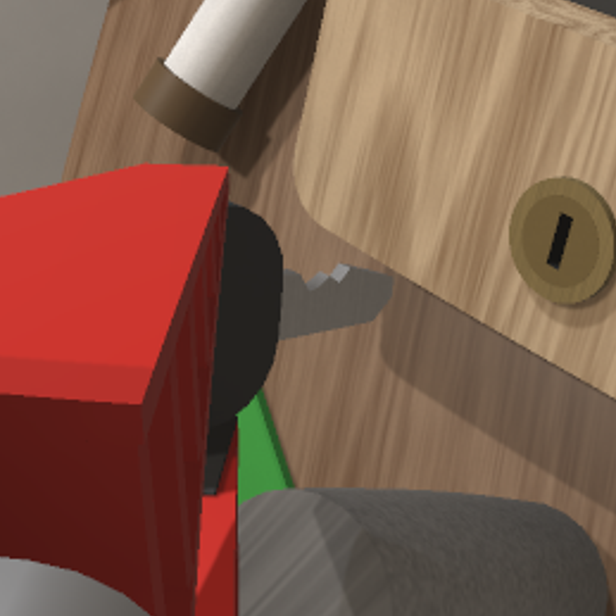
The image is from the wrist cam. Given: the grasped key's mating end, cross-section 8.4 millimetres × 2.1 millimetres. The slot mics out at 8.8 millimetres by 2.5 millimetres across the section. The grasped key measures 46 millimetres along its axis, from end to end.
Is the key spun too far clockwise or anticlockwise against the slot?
anticlockwise
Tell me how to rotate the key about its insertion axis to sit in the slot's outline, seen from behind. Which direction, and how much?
Clockwise, 10.2 degrees
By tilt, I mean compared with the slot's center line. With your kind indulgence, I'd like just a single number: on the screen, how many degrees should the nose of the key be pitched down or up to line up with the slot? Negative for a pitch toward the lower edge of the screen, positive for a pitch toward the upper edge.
+2.1°
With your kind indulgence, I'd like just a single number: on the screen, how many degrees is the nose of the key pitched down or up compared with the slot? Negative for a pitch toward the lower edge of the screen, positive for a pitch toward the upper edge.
-2.1°
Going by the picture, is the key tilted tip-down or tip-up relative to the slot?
tip-down
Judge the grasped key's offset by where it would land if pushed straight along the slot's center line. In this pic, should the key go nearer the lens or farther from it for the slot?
Nearer
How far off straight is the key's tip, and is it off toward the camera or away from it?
1.5°, toward the camera
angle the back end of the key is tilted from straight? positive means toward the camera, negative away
-1.5°
